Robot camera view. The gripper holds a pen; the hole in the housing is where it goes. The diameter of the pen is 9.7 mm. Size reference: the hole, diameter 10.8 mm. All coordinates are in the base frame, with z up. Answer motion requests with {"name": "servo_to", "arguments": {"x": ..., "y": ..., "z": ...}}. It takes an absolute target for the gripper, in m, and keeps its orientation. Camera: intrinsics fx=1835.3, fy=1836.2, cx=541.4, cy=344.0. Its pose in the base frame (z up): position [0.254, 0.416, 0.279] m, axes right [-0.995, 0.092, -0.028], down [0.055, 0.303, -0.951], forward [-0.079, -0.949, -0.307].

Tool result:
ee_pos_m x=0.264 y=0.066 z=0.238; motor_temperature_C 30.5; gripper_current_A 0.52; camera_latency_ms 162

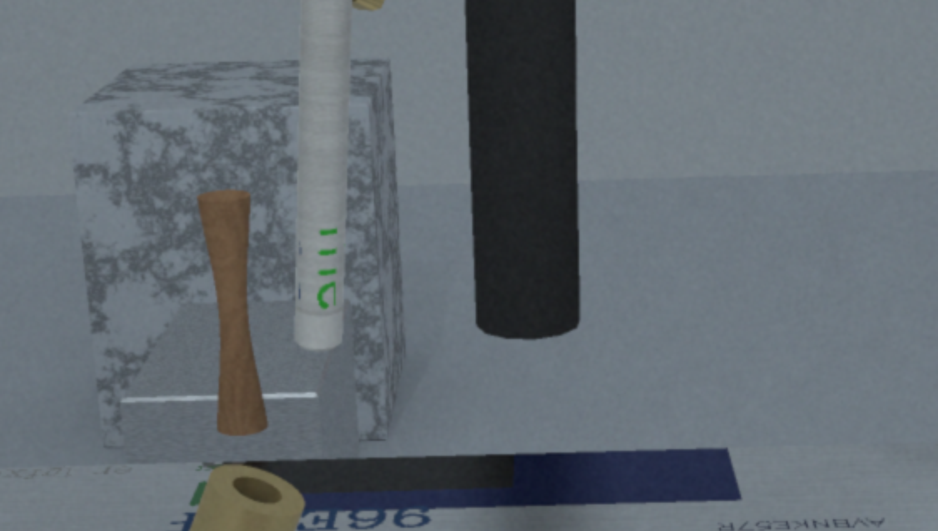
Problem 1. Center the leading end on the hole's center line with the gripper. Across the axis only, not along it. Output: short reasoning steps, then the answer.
Now at x=0.264 y=0.066 z=0.238
Move by x=0.001 y=0.000 z=0.000
x: 0.264 + 0.001 = 0.265
y: 0.066 + 0.000 = 0.066
z: 0.238 + 0.000 = 0.238
Final answer: {"name": "servo_to", "arguments": {"x": 0.265, "y": 0.066, "z": 0.238}}
